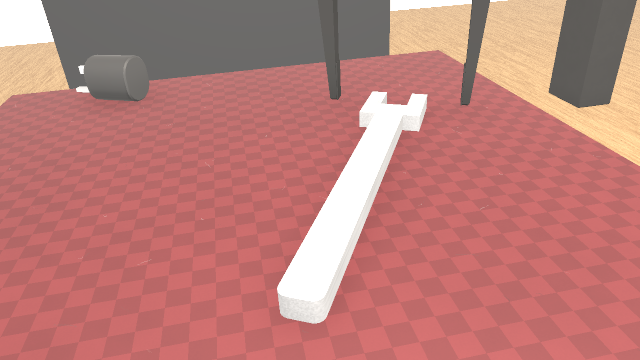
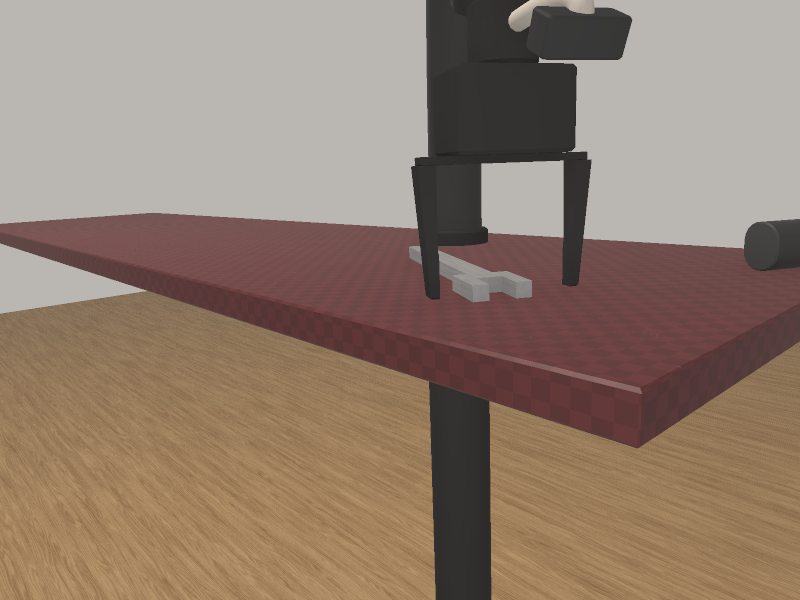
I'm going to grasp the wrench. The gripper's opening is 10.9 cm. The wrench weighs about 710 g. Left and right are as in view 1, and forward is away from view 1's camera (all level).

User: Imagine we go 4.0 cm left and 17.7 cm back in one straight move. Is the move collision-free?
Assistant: Yes
